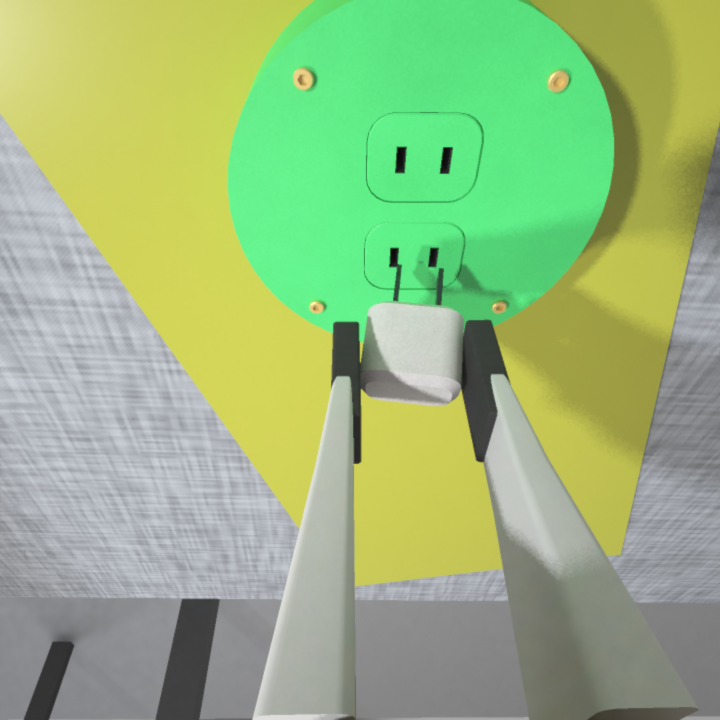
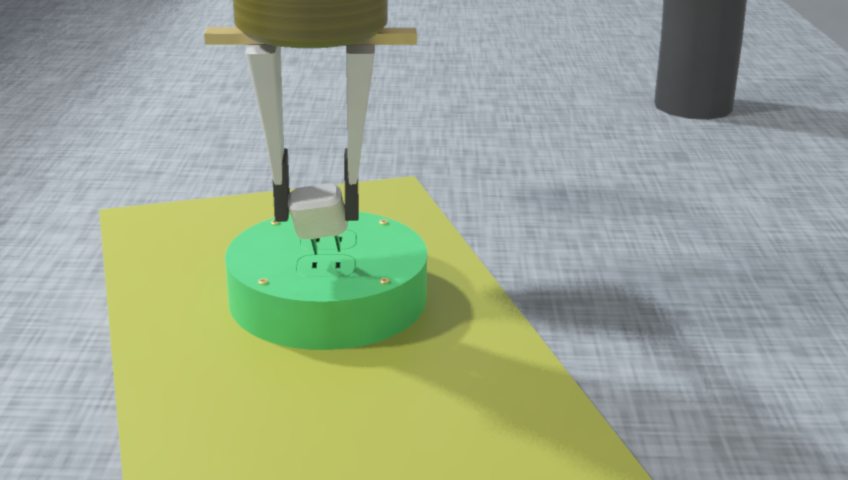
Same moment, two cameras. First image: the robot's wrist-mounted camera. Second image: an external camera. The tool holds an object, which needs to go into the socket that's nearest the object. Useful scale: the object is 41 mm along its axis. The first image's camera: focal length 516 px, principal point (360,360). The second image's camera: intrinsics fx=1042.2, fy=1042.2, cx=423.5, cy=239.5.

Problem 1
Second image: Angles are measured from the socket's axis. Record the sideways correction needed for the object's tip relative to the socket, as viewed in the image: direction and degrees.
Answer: Left, 9°
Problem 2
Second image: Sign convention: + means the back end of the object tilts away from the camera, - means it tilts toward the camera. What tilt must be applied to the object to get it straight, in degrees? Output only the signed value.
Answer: +18
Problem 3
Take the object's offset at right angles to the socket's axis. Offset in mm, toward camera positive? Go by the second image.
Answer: -0.8 mm
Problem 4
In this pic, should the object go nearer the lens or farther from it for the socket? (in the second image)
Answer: Nearer
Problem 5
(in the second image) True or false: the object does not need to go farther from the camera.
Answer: True
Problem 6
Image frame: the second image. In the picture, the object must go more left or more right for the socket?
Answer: More left
